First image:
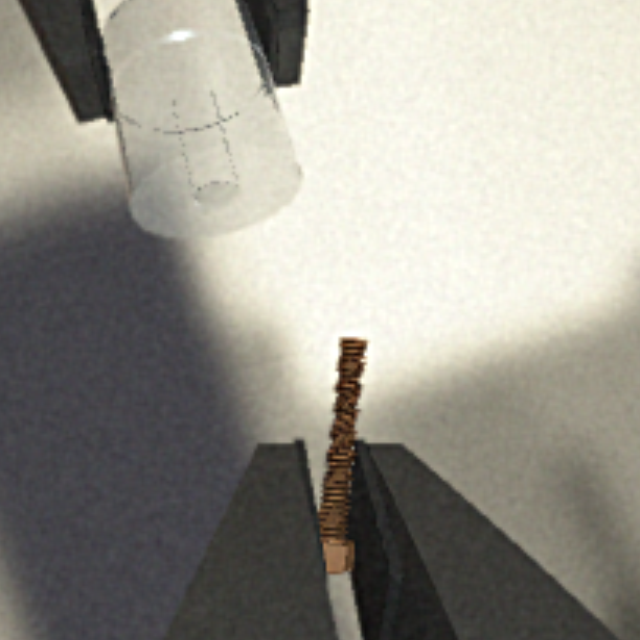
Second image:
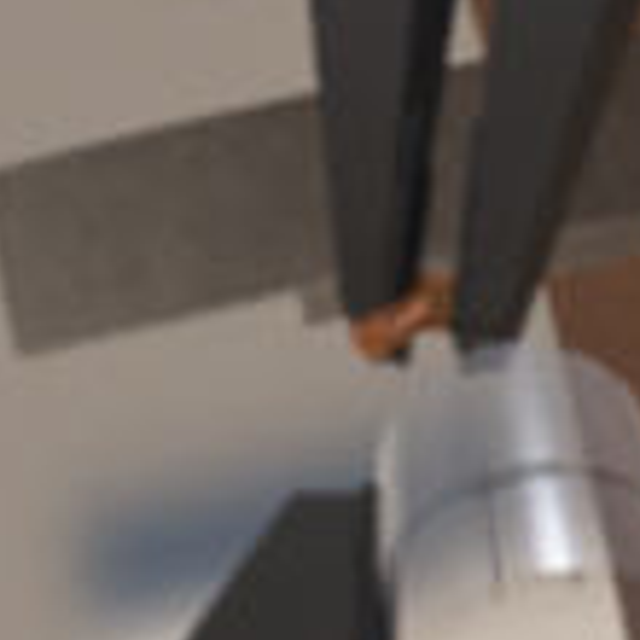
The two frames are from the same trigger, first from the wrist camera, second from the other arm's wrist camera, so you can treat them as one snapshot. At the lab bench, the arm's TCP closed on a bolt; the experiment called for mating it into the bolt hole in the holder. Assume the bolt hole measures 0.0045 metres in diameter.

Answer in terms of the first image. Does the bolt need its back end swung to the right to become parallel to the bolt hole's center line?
Yes
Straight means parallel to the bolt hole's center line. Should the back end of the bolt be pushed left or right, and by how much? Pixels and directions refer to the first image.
Right, 20°
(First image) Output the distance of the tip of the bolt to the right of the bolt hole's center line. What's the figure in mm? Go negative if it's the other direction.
9.0
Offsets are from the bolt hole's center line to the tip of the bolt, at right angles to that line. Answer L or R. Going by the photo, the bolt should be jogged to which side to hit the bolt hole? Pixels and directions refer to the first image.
L
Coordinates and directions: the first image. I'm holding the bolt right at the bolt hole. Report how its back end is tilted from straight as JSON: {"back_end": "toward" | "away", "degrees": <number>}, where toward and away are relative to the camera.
{"back_end": "away", "degrees": 12}
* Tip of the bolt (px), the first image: (354, 338)
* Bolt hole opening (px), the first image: (217, 195)
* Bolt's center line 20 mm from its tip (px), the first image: (327, 556)
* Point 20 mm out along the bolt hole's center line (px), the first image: (261, 386)
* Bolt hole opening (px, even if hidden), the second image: (517, 469)
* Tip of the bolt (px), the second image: (370, 339)
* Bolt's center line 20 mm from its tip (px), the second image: (440, 302)
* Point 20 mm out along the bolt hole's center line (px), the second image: (491, 333)
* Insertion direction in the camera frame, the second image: [0.00, 0.59, -0.81]
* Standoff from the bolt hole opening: 17.4 mm
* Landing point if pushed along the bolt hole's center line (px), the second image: (369, 458)
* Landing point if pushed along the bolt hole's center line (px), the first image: (308, 177)
